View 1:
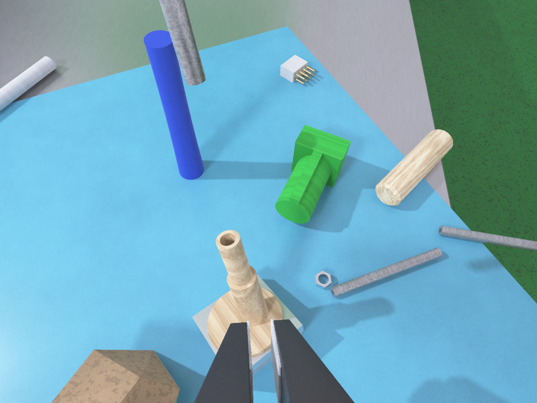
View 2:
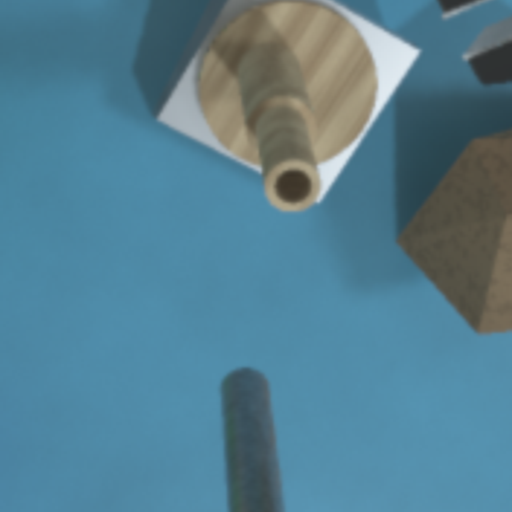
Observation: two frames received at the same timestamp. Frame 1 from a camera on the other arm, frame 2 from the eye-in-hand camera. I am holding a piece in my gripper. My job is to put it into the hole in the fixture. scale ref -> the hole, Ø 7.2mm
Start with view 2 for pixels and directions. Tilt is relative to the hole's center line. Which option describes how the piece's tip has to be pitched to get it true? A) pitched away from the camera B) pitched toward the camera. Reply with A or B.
B
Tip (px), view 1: [195, 80]
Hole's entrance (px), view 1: [227, 239]
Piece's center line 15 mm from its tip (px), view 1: [181, 33]
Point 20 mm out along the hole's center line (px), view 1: [215, 206]
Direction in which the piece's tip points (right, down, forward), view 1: [0.13, 0.71, 0.69]
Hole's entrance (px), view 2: [293, 186]
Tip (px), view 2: [244, 388]
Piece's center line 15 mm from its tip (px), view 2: [250, 450]
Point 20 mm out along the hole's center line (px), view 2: [303, 233]
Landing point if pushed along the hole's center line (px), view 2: [226, 192]
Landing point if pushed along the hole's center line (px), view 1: [238, 218]

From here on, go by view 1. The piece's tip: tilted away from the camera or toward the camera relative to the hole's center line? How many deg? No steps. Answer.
Away, 1 degree

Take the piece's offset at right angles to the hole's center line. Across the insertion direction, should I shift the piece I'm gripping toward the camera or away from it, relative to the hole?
I should shift it toward the camera.

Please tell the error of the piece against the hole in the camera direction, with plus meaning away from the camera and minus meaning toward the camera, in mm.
+10.1 mm
